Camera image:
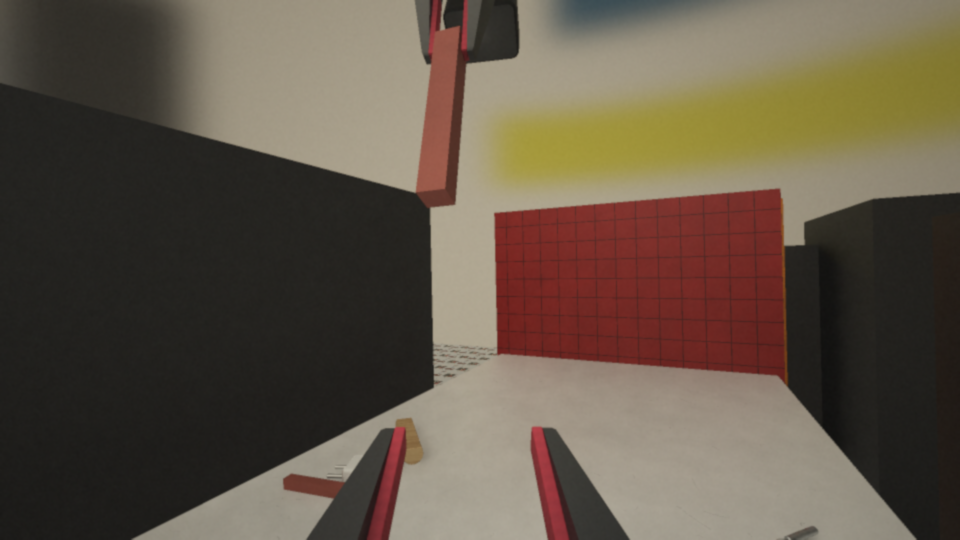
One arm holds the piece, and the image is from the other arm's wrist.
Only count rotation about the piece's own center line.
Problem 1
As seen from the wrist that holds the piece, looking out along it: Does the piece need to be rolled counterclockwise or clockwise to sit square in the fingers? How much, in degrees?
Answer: counterclockwise, 6°

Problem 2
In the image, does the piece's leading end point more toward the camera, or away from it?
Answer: toward
